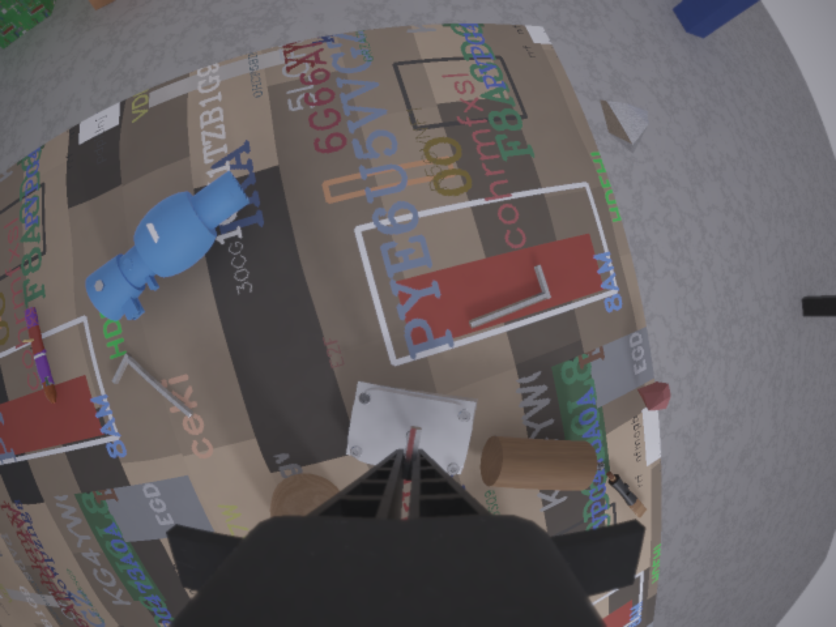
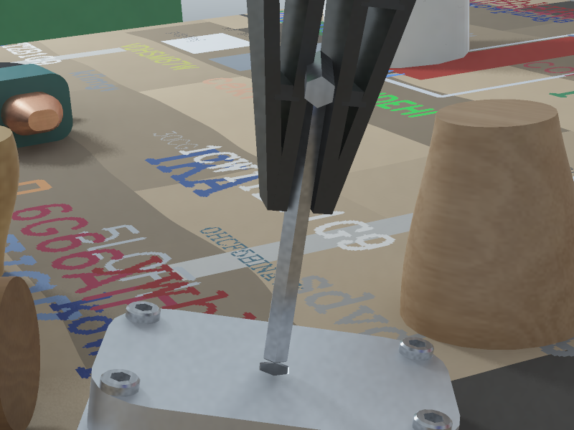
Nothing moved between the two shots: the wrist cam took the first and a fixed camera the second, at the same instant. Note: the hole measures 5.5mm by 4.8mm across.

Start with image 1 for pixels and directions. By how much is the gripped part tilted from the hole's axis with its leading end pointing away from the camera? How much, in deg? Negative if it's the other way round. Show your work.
Leading end at (410, 436)
50 mm back along its center line: (408, 470)
If it were straight, that would be at (408, 471)
The difference has a component of 0.9 px nearer to the camera
At about 2.37 px/mm, that's 0.9 / 2.37 = 0.4 mm
Its tail end leans asin(0.4 / 50) = 0° that way
Final answer: 0
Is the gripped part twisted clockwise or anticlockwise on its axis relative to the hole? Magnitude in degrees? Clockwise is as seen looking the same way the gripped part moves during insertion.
0°
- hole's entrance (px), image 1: (410, 435)
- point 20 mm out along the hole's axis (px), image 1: (409, 446)
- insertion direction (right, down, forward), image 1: [0.00, 0.05, 1.00]
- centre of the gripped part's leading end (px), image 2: (275, 358)
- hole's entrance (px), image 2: (274, 368)
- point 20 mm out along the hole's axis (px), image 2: (289, 262)
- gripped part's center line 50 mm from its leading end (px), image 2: (316, 79)
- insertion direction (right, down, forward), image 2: [-0.13, 0.94, 0.31]
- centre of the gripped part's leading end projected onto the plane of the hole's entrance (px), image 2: (273, 368)
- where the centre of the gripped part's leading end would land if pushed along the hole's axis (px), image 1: (411, 435)
